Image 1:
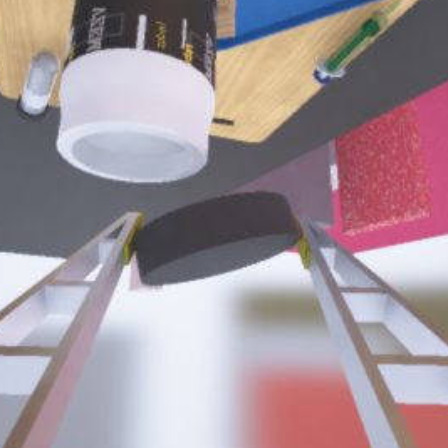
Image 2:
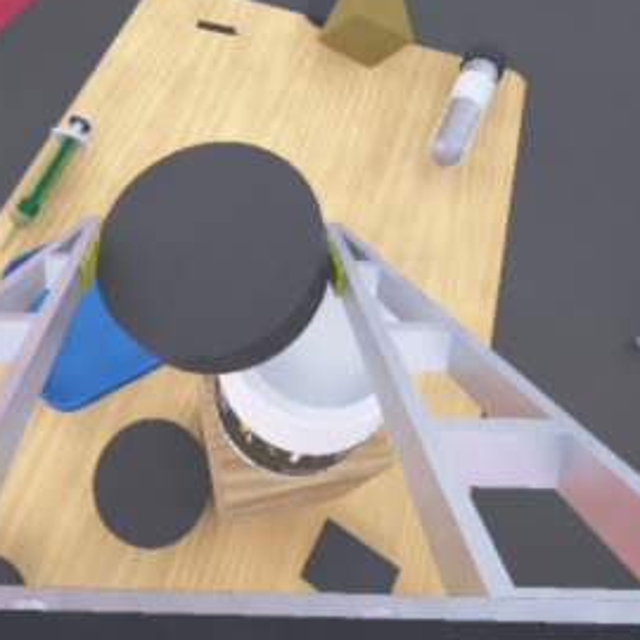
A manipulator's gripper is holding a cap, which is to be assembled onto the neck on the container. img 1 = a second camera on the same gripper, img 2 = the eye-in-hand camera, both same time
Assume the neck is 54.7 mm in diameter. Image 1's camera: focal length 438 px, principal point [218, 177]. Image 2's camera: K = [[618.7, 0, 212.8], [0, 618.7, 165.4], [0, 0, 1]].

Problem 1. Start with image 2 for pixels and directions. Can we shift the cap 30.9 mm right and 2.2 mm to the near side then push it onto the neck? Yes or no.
No. Swing the cap's tail end 15° right and 4° to the far side, pivoting on its leading end. Then make that move, and push it straight on.
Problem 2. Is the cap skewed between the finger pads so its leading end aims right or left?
right
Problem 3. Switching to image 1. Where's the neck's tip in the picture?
[133, 158]
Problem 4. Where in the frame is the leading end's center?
[211, 223]
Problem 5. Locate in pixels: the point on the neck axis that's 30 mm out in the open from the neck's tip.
[126, 237]
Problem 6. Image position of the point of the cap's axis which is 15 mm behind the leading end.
[222, 262]
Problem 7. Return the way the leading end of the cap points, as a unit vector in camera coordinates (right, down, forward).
[-0.25, -0.90, 0.35]
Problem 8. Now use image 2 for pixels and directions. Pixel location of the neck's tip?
[319, 328]
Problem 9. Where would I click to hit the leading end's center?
[219, 263]
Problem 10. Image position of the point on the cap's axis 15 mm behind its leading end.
[204, 238]
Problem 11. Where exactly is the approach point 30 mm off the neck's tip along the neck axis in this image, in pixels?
[337, 287]
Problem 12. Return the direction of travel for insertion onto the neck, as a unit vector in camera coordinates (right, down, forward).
[-0.01, 0.56, 0.83]
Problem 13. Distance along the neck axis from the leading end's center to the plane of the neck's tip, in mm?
21.7 mm
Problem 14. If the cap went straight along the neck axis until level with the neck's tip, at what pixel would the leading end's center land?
[218, 294]
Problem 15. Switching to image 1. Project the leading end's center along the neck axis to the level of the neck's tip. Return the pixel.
[213, 169]
